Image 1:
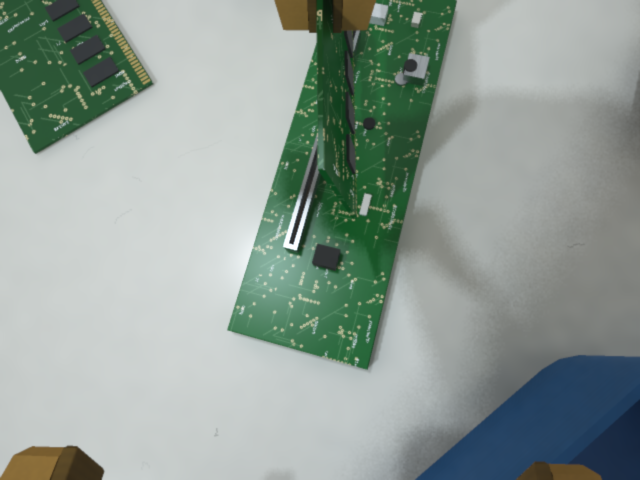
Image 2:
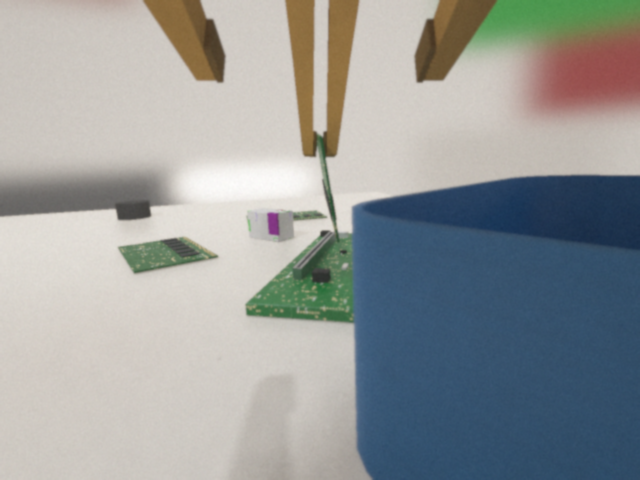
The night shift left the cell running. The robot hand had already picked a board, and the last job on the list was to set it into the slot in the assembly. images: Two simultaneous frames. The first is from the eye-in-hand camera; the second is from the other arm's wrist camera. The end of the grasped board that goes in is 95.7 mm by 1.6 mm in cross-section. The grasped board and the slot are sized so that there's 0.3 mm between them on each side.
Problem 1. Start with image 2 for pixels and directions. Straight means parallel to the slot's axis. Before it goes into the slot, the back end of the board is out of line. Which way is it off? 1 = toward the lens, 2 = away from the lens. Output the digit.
1
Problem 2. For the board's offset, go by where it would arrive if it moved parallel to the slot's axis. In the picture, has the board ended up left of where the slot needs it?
No
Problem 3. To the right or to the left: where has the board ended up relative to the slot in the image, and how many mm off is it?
To the right, 11.0 mm
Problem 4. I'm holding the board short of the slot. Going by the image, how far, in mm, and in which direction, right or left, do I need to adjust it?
11.0 mm, left
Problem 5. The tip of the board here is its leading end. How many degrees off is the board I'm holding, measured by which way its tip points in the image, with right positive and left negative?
7.6°
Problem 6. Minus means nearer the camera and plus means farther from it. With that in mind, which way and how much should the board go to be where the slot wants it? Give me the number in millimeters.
-8.0 mm
